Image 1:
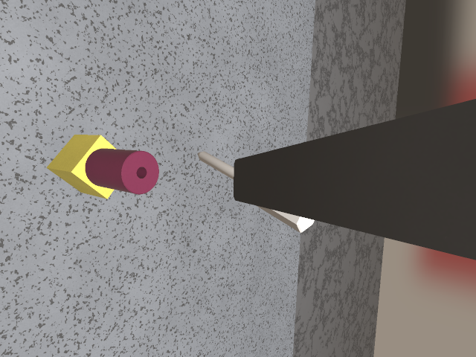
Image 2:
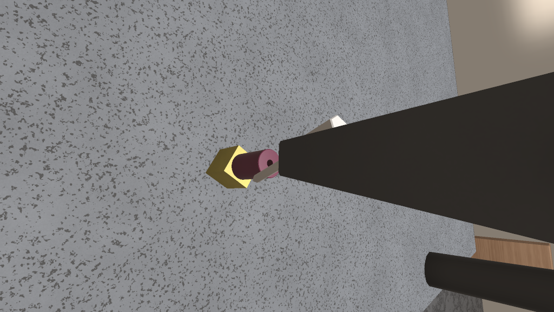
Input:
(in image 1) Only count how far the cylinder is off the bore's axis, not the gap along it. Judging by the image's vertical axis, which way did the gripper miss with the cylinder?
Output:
Up
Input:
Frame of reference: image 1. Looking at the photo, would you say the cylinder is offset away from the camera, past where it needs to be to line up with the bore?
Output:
Yes
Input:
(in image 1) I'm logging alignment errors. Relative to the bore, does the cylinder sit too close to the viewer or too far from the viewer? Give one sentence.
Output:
It sits too far from the viewer.
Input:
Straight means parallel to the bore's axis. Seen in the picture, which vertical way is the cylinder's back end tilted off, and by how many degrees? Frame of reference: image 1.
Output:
Down, 18°
